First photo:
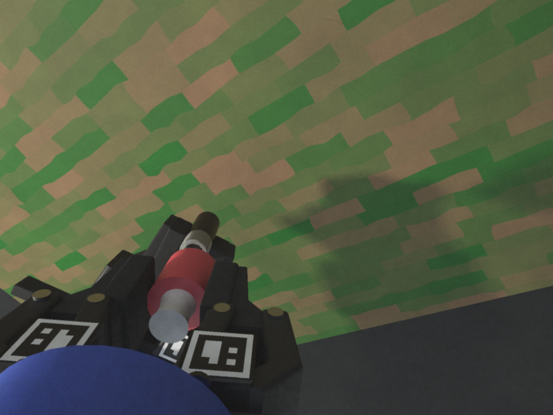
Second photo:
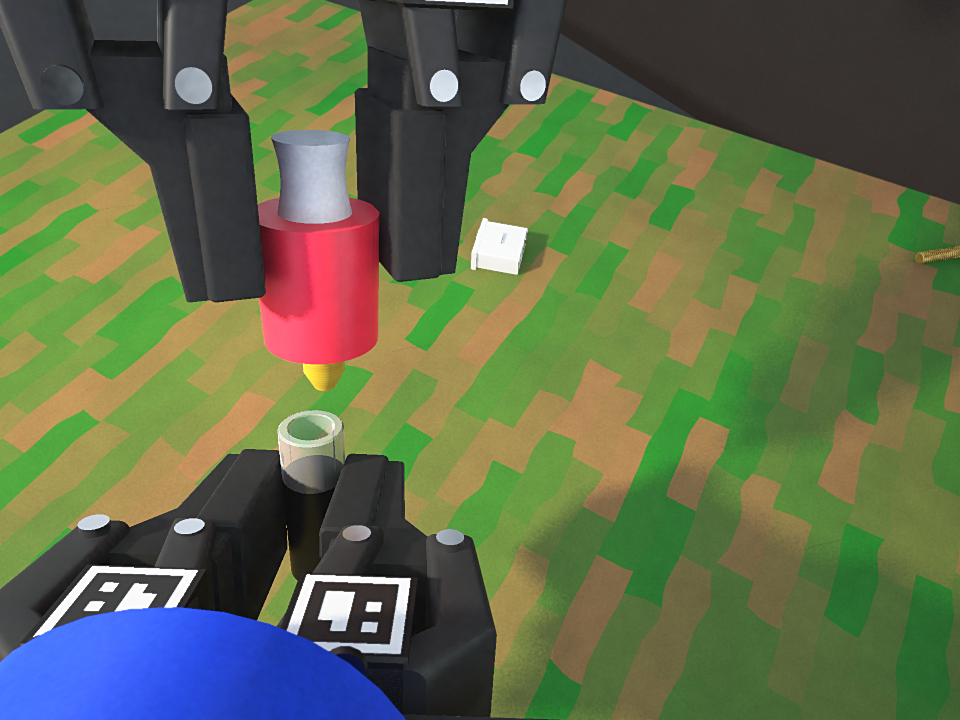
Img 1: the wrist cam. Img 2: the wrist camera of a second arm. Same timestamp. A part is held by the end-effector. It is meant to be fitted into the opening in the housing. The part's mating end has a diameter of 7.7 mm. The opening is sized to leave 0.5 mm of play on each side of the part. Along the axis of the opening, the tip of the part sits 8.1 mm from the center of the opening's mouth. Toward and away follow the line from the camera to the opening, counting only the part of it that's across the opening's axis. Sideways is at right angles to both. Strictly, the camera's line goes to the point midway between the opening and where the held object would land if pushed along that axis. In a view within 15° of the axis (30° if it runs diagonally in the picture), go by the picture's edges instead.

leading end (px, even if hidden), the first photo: x=197, y=259
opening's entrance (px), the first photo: x=193, y=253
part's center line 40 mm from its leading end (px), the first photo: x=174, y=314
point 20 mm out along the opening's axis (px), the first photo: x=183, y=274
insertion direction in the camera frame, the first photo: [0.01, -0.33, 0.94]
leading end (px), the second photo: x=325, y=385
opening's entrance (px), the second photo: x=310, y=426
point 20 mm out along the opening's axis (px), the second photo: x=304, y=335
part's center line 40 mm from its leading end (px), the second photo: x=313, y=178
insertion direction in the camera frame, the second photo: [-0.06, 0.88, 0.48]
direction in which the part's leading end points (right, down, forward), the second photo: [-0.06, 0.88, 0.48]
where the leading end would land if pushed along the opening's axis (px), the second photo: x=327, y=420
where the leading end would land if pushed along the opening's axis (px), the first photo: x=201, y=251

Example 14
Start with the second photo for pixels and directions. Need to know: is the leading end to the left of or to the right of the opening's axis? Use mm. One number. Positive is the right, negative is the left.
3.2

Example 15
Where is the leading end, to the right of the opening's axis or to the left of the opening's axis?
right

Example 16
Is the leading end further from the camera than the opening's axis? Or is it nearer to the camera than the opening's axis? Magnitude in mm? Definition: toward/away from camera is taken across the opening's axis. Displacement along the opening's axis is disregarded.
further, 1.7 mm

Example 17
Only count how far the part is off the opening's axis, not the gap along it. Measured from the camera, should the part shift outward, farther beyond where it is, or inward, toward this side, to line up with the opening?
Inward

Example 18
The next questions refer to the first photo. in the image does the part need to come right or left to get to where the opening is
left

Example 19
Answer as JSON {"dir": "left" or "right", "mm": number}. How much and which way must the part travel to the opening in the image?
{"dir": "left", "mm": 2.8}
